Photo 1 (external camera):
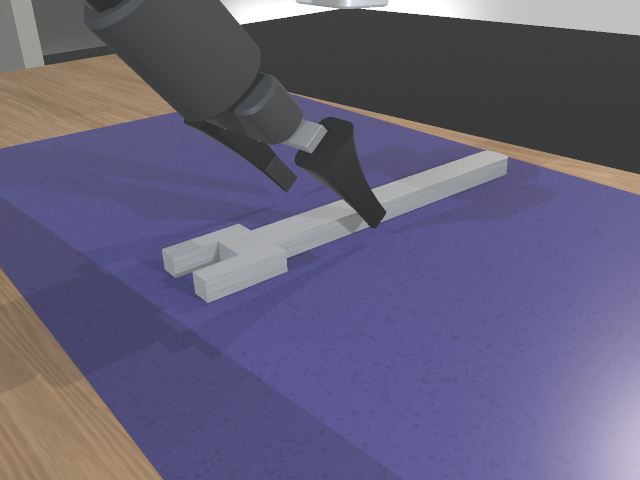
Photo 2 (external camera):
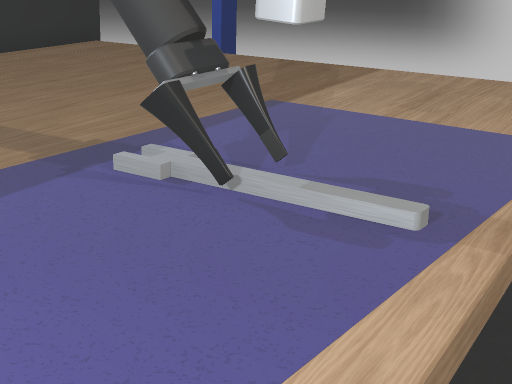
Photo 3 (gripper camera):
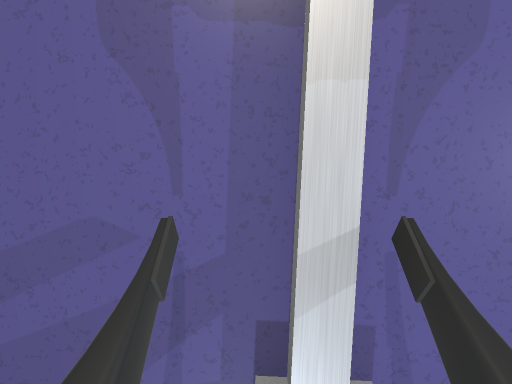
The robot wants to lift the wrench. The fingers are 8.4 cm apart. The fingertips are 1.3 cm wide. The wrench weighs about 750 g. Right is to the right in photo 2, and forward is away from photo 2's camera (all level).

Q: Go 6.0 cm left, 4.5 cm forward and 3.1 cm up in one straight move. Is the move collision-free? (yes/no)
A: yes
